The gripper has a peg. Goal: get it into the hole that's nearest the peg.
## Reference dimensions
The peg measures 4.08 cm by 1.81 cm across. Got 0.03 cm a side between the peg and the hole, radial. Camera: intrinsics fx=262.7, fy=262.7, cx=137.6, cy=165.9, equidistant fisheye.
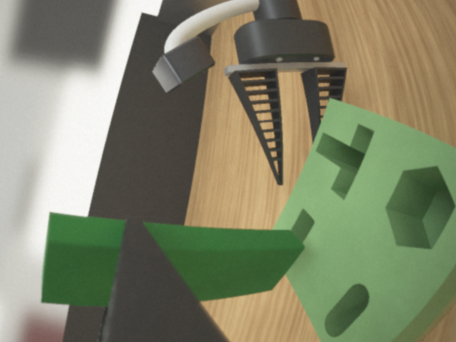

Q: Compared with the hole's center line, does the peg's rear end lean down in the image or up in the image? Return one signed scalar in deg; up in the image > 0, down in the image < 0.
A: -6
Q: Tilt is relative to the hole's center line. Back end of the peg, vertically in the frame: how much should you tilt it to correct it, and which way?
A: 6°, up
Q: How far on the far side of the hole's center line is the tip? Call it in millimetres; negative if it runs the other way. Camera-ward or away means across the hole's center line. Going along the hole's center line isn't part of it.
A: -15.9
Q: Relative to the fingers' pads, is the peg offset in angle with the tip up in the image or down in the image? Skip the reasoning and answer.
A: Down
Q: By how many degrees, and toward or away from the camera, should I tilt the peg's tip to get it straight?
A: 13 degrees, toward the camera.
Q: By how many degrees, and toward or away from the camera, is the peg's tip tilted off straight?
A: 13 degrees, away from the camera.
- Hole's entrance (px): (295, 237)
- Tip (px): (280, 261)
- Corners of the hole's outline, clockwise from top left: (302, 207), (315, 221), (287, 266), (277, 250)
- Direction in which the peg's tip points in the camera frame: [0.93, 0.16, 0.33]
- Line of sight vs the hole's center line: 48°
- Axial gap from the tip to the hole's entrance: 24.4 mm
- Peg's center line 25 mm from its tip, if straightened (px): (249, 258)
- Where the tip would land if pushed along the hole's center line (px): (305, 263)
